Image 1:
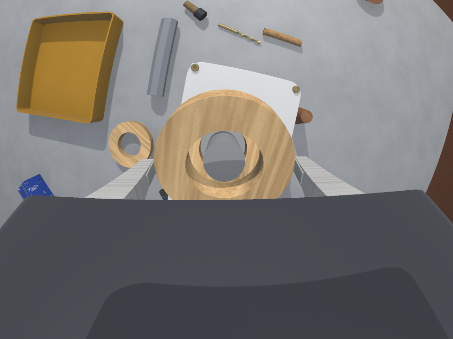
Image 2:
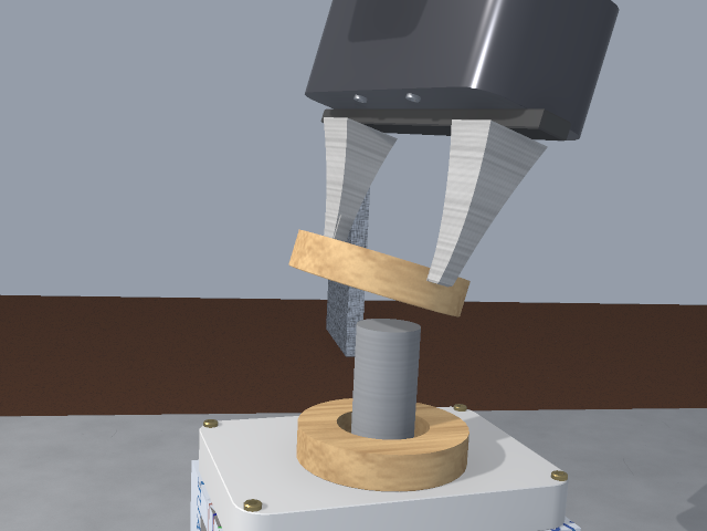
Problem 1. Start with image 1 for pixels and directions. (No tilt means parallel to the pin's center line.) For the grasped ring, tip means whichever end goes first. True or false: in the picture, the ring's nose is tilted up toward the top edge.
True
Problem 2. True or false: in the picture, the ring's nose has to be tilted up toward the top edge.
False
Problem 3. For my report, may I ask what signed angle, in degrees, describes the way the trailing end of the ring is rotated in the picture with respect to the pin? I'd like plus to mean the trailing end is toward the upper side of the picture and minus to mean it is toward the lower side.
-16°
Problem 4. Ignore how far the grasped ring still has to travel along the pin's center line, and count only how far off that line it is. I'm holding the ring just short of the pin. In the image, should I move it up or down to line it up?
down
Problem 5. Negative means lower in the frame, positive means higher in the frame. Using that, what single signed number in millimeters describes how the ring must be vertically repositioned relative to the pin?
-7.6 mm
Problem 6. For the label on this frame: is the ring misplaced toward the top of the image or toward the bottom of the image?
Top
